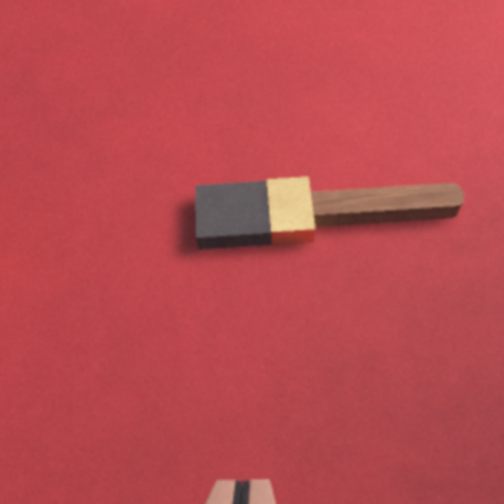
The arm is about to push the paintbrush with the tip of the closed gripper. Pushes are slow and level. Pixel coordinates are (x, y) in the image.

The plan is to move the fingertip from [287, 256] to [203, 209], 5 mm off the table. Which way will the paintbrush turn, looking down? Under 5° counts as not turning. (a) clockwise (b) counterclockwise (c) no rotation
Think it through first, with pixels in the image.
In the image, it goes mostly left.
The center of mass is at [307, 209].
The push's line passes below the center of mass.
Pushing left, below the center of mass, turns it clockwise.
Answer: a
